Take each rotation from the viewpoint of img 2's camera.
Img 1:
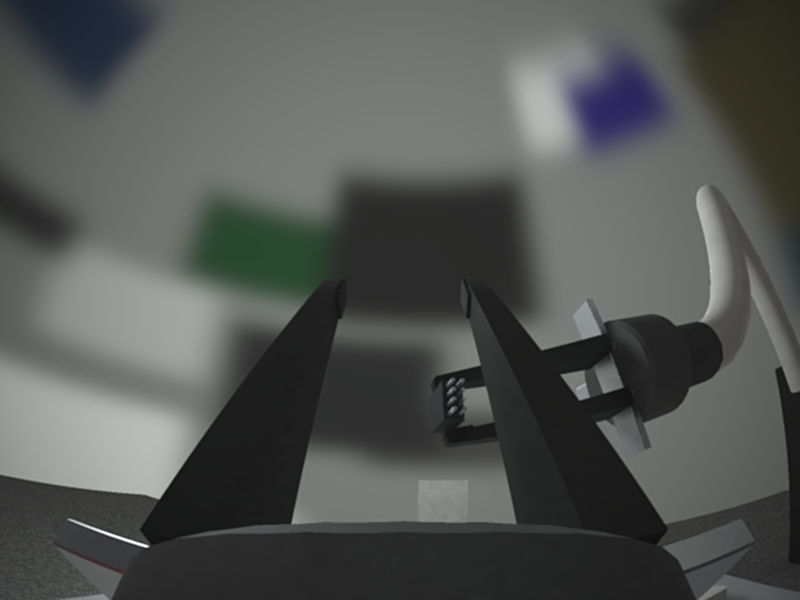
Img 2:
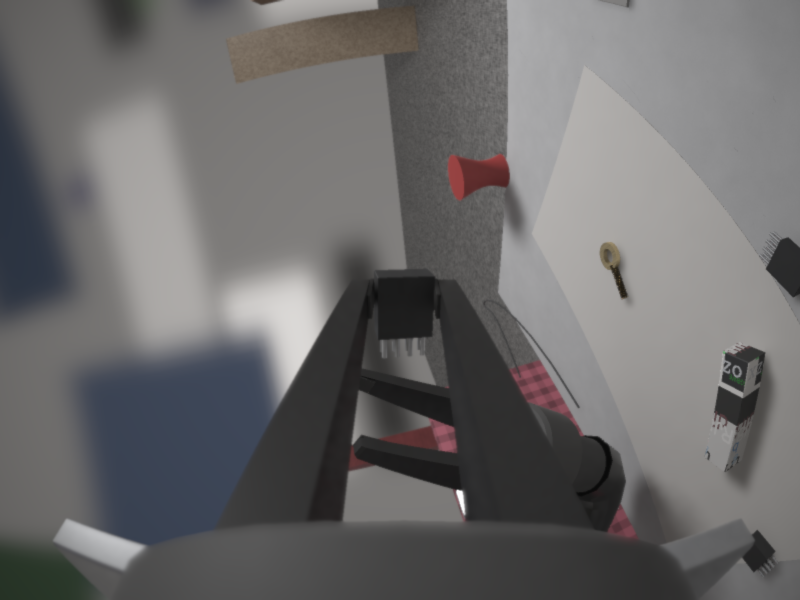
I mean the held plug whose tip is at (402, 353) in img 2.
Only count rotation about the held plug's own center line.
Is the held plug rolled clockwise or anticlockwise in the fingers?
anticlockwise
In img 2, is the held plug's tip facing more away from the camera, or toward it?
away
